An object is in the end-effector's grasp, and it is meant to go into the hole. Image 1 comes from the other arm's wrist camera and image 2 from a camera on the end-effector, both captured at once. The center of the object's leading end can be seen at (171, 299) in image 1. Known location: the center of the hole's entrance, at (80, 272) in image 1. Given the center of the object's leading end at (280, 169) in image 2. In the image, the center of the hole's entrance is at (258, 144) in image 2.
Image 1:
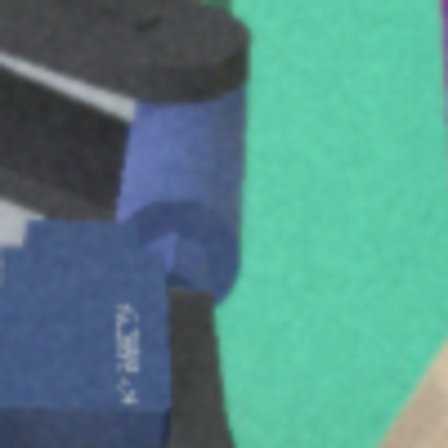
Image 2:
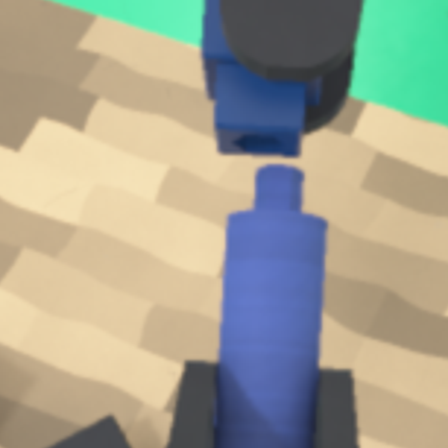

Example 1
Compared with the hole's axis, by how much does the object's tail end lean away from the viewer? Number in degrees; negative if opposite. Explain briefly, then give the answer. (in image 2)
If it were straight, the object would be seen about 71° from end-on
It's seen about 75° from end-on
Its tail end leans 75 - 71 = 4° away from the viewer, so its tip points toward the viewer
Final answer: 4
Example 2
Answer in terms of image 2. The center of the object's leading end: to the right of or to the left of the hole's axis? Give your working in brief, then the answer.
Tip at (280, 169), hole at (258, 144)
Gap along the axis ≈ 0.3 mm
Pushed straight in, it lands at (280, 167)
Its miss has a component of 23.0 px to the right
Scale that way ≈ 10.18 px/mm
Offset = 23.0 / 10.18 = 2.3 mm
Final answer: right
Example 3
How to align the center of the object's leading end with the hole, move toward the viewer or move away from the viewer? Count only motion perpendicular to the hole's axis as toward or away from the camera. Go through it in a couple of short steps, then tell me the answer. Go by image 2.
Image 2: tip at (280, 169), hole at (258, 144)
Image 1: tip at (171, 299), hole at (80, 272)
Let g be the gap along the axis, d the offset away from image 2's camera, and s the offset to the right in image 2
s ≈ 2.3 mm
In image 2 it looks 2.4 mm out along the axis: 0.94 g + 0.34 d = 2.4
In image 1 it looks 6.3 mm across the axis (right is positive): 1.0 d + 0.02 s = 6.3
Solving: g = 0.3 mm, d = 6.3 mm
Final answer: toward
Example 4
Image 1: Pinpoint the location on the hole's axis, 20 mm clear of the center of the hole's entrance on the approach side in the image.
(84, 139)
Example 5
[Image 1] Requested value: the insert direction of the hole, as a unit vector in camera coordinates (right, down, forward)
[-0.04, 0.55, -0.83]
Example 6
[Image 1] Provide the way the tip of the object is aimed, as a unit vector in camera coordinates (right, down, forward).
[-0.12, 0.55, -0.83]
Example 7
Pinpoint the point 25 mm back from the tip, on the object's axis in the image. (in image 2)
(265, 417)
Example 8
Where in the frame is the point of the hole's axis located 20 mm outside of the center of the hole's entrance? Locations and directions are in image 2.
(246, 349)
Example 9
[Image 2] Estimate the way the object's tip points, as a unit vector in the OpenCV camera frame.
[0.06, -1.00, 0.04]
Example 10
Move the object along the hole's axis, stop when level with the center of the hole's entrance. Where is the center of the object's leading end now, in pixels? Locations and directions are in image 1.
(171, 301)
